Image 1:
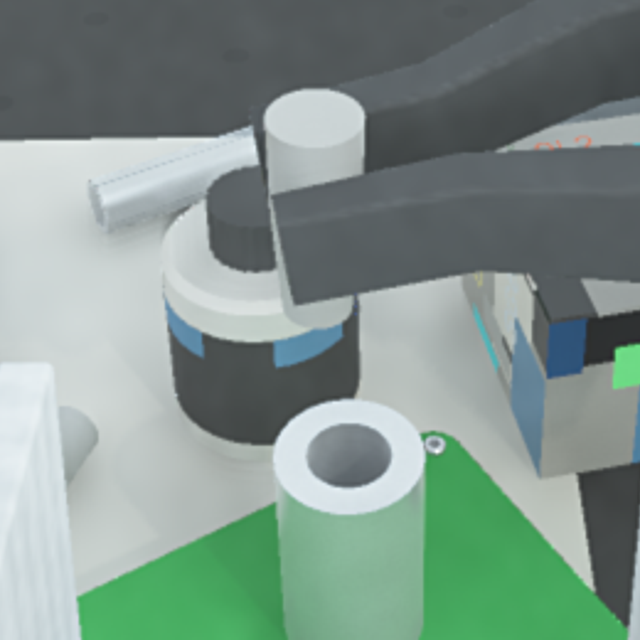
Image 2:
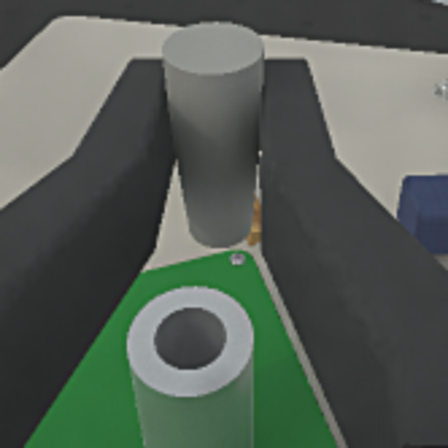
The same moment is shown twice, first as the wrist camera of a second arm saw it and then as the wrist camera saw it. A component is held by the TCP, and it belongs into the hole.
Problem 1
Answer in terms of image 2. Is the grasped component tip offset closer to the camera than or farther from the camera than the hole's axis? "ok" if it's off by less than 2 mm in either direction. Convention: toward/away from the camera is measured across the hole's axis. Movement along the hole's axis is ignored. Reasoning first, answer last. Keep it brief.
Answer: Image 2: tip at (220, 224), hole at (190, 337)
Image 1: tip at (317, 304), hole at (348, 454)
Let g be the gap along the axis, d the offset away from image 2's camera, and s the offset to the right in image 2
s ≈ 7.0 mm
In image 2 it looks 18.5 mm out along the axis: 0.58 g + 0.81 d - 0.03 s = 18.5
In image 1 it looks 23.9 mm out along the axis: 0.68 g - 0.22 d + 0.7 s = 23.9
Solving: g = 28.8 mm, d = 2.5 mm
Answer: farther
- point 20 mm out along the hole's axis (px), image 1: (346, 368)
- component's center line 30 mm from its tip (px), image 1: (315, 156)
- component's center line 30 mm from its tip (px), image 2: (214, 87)
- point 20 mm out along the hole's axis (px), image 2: (184, 270)
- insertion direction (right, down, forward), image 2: [0.01, 0.83, 0.56]
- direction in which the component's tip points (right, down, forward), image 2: [0.01, 0.82, 0.58]
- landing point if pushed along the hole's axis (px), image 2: (223, 324)
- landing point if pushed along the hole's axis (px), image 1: (322, 429)
